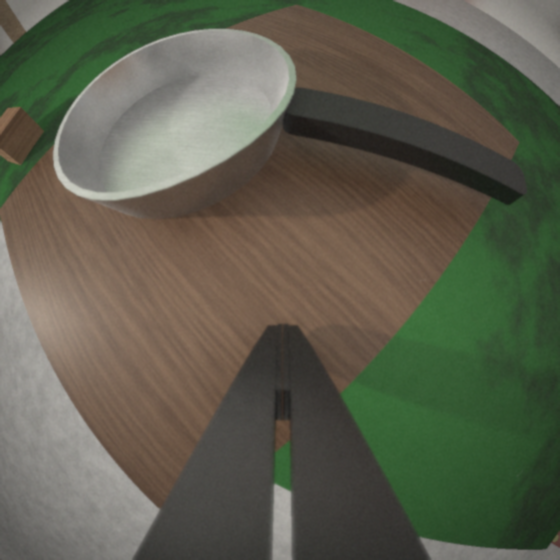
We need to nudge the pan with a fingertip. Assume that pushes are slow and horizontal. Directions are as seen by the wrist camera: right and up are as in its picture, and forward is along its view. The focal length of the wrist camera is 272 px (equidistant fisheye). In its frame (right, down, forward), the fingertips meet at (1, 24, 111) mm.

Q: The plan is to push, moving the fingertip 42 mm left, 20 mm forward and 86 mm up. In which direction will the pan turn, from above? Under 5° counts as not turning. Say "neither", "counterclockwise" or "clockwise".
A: neither
